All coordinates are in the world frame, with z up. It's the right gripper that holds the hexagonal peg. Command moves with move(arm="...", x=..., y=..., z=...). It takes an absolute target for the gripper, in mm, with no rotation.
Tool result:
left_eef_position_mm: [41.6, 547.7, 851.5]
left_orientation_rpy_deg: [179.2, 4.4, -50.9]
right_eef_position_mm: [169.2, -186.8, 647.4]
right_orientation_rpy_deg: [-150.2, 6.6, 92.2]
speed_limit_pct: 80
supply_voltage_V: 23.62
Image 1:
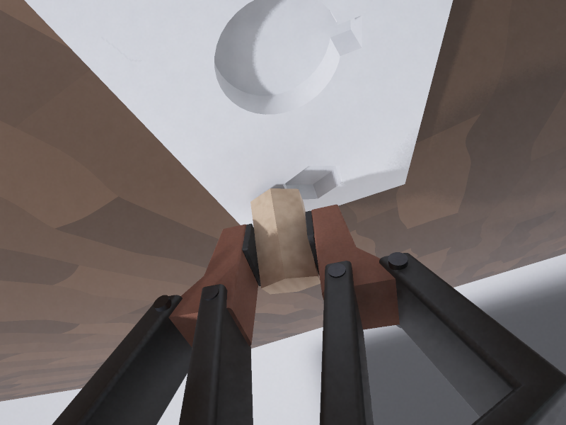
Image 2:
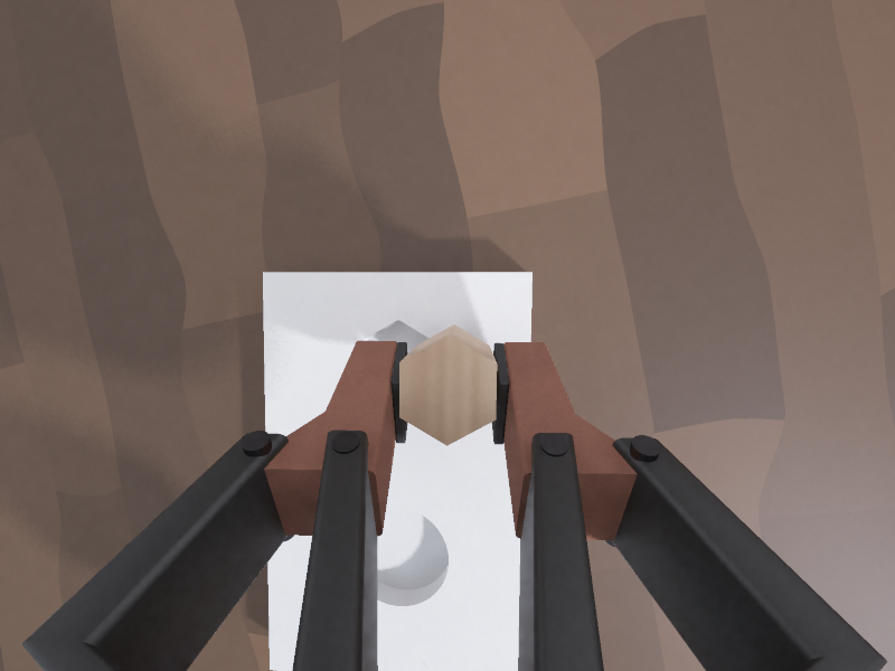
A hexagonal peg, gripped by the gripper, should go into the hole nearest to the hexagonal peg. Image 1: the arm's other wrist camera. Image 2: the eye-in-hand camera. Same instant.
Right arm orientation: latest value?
[-150.2, 6.6, 92.2]
